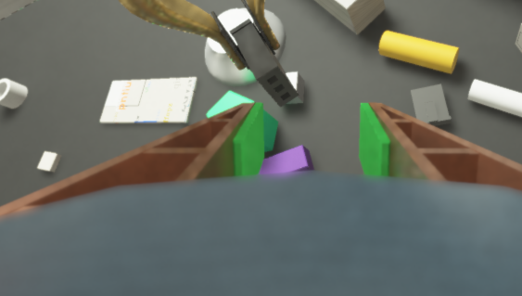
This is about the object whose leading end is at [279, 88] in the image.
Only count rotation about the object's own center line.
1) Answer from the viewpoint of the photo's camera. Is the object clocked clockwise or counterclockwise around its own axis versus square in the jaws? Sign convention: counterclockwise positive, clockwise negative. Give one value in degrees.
+3.8
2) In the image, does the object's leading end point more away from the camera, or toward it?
Toward
